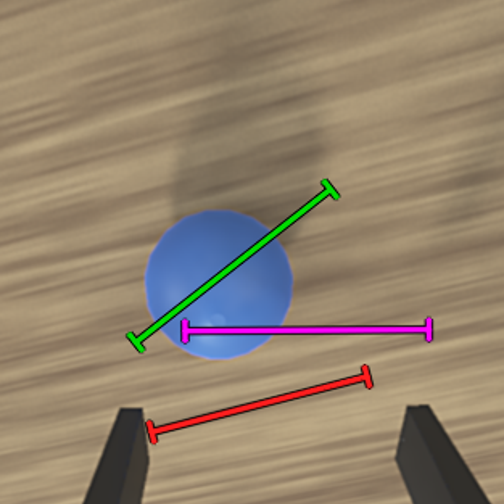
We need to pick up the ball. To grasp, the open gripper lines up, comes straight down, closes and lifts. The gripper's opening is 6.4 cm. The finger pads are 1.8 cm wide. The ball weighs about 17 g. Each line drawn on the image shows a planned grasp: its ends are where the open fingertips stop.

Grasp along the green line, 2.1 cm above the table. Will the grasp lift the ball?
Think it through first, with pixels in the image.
Open fingertips: [135, 342] and [330, 189]
Way in: clear.
The fingers overlap it by 1.7 cm from their tips.
Width at the pads: 3.7 cm
Once gripped, the pads press on it about 10° from head-on.
Weight: about 17 g
Center of mass: [219, 285], 0.3 cm horizontally from the middle of where it's gripped
The pads can hold that.
Answer: Yes.
